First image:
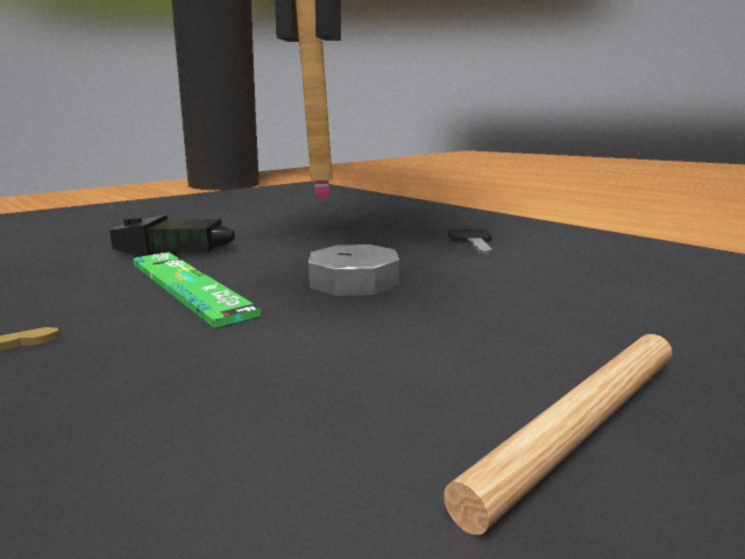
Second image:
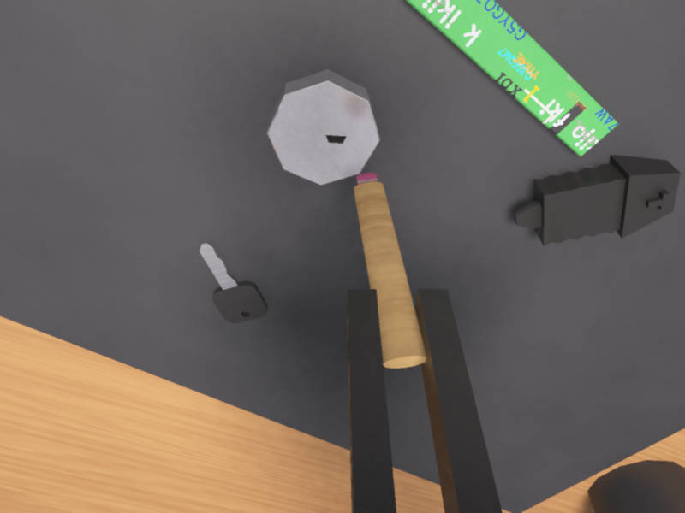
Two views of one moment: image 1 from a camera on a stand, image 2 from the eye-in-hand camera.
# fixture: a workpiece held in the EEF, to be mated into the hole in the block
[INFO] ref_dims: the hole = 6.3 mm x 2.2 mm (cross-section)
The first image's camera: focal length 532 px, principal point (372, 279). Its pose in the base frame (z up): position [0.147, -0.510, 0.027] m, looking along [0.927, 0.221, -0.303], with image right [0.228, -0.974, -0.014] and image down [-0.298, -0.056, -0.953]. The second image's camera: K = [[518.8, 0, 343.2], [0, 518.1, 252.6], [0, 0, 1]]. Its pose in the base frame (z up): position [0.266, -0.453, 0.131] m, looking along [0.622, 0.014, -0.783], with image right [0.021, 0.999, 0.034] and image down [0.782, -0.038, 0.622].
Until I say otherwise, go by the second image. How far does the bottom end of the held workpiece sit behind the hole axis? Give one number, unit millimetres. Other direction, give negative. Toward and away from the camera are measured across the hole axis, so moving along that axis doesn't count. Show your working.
The second image: leading end at (365, 175), hole at (335, 139)
The first image: leading end at (323, 197), hole at (344, 254)
Let g be the gap along the axis, d the offset away from the second image's camera, and s the offset to the right in the second image
s ≈ 8.4 mm
In the second image it looks 10.9 mm out along the axis: 0.44 g + 0.9 d - 0.05 s = 10.9
In the first image it looks 22.2 mm out along the axis: 0.97 g + 0.25 d + 0.06 s = 22.2
Solving: g = 21.9 mm, d = 1.9 mm
Answer: 1.9
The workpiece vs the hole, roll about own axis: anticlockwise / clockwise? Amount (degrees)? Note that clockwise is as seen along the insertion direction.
anticlockwise, 12°
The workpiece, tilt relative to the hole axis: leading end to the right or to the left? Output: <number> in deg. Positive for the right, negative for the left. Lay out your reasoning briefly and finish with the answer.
Leading end at (365, 175)
50 mm back along its center line: (389, 285)
If it were straight, that would be at (380, 286)
The difference has a component of 8.3 px to the right
At about 4.44 px/mm, that's 8.3 / 4.44 = 1.9 mm
Its tail end leans asin(1.9 / 50) = 2° that way, so its leading end points to the left
Answer: -2
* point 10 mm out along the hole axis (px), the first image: (344, 229)
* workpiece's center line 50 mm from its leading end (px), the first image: (312, 60)
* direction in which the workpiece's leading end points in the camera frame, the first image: [0.05, 0.95, 0.30]
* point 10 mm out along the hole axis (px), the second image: (336, 153)
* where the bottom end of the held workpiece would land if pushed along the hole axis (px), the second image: (361, 141)
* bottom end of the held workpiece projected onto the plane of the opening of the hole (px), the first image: (325, 252)
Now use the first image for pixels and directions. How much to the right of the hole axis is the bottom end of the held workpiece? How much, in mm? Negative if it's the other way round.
-7.7
